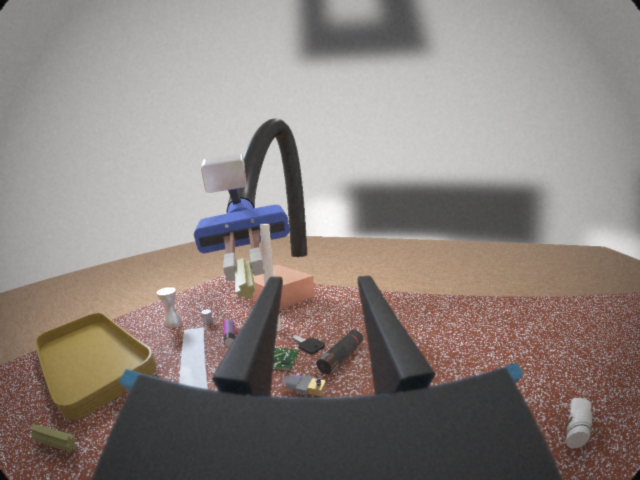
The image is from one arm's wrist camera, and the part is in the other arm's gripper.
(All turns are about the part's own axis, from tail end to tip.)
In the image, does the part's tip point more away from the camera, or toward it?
toward
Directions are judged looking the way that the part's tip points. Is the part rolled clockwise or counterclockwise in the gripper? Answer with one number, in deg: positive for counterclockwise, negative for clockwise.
-11.7
